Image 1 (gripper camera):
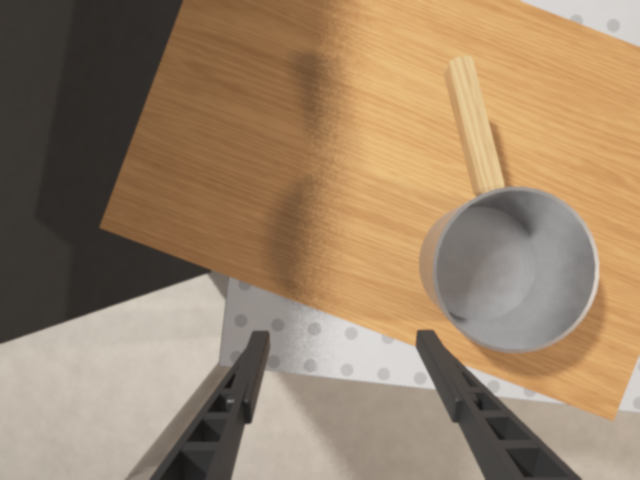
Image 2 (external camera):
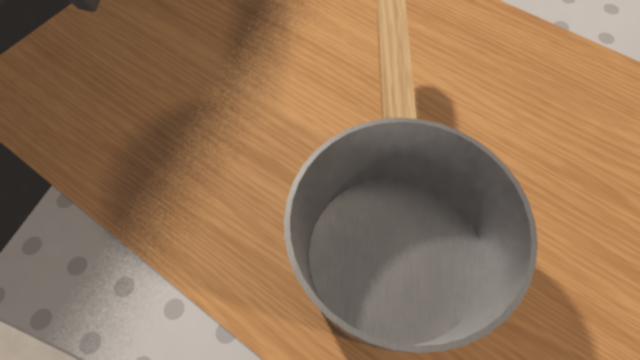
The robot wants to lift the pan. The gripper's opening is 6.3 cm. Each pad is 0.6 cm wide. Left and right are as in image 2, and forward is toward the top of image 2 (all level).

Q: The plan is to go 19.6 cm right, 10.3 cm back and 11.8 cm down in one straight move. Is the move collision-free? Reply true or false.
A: true
